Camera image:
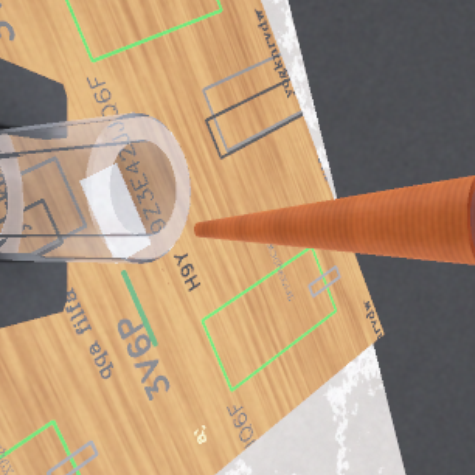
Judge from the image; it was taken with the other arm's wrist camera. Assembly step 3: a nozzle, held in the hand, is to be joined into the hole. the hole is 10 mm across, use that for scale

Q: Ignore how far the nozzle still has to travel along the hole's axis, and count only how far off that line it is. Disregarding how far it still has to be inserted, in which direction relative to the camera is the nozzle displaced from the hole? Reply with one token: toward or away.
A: away
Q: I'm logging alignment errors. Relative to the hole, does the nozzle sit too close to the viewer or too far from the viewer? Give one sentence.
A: It sits too far from the viewer.
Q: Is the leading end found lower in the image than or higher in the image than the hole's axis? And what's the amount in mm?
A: lower, 4 mm
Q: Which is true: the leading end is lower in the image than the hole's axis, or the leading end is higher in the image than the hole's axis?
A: lower
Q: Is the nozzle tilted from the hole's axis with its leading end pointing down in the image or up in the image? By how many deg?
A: down, 1°
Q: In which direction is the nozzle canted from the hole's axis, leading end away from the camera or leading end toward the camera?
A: toward
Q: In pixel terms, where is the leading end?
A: (198, 229)
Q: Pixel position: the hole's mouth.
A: (144, 188)
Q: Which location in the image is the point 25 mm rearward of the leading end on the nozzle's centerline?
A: (436, 221)
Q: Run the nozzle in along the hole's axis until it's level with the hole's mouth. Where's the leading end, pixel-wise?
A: (163, 230)
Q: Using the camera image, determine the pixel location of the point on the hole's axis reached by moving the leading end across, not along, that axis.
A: (179, 186)
